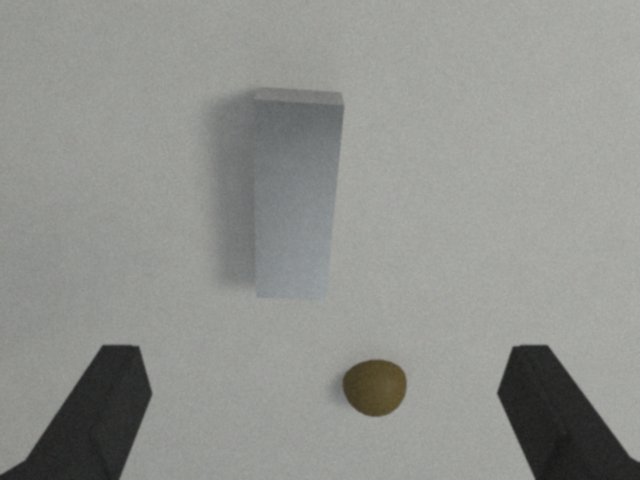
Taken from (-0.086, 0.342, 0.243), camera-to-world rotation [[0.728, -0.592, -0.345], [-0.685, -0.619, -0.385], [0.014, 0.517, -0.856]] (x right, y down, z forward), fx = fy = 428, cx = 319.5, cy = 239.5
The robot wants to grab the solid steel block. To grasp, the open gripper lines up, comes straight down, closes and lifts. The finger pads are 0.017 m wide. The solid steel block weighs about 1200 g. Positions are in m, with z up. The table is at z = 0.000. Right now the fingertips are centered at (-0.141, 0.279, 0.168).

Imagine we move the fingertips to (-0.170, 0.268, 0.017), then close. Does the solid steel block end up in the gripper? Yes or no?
Yes
